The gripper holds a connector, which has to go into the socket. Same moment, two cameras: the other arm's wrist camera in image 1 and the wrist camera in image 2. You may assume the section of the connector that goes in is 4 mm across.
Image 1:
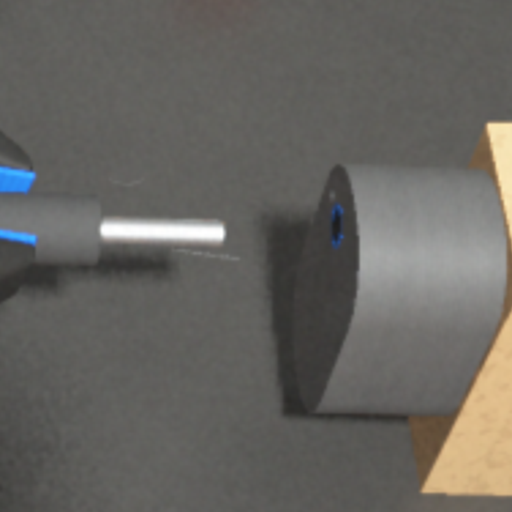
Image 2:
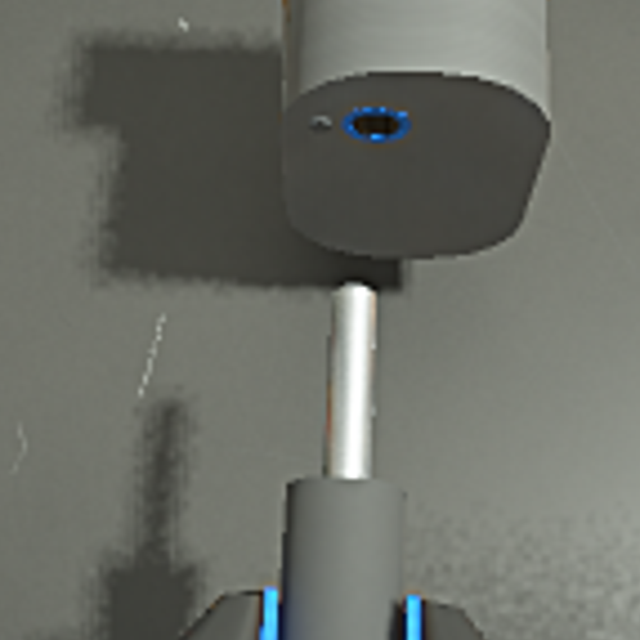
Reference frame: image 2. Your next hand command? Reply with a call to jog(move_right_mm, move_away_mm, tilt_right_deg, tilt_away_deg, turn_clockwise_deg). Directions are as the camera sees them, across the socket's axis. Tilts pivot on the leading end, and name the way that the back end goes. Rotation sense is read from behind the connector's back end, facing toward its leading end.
jog(1.4, -4.5, 0, 0, 0)
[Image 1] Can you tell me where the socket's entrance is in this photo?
[336, 226]
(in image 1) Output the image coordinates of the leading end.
[224, 234]
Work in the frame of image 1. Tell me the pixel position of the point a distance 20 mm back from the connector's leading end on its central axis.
[82, 230]
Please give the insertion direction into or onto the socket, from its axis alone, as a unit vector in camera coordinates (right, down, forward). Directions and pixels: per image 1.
[1.00, 0.03, 0.02]
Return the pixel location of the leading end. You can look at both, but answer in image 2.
[354, 289]
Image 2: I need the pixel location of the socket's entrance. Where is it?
[376, 125]
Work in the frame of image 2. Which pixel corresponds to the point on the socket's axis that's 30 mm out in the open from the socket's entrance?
[365, 446]
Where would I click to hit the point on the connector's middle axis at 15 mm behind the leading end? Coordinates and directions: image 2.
[347, 454]
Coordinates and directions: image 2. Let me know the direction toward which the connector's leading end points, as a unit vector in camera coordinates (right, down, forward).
[0.06, -0.90, 0.44]
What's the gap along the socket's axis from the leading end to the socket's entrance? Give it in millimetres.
15 mm
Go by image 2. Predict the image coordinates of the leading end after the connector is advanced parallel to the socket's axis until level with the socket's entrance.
[360, 147]
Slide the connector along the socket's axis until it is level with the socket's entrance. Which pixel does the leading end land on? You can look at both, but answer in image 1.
[328, 237]
